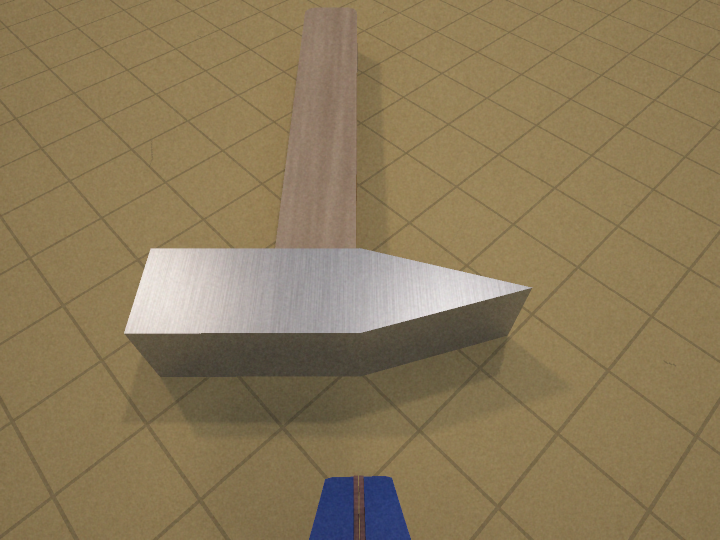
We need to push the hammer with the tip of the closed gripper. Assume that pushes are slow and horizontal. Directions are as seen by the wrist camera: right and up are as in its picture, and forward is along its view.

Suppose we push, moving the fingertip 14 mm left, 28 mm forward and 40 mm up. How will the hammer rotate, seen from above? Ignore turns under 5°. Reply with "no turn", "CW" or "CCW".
no turn

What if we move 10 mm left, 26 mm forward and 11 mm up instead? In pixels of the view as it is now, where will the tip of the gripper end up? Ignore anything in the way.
[324, 403]

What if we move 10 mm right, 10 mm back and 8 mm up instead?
[405, 465]

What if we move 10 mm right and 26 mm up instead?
[401, 367]

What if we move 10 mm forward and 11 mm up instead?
[358, 420]
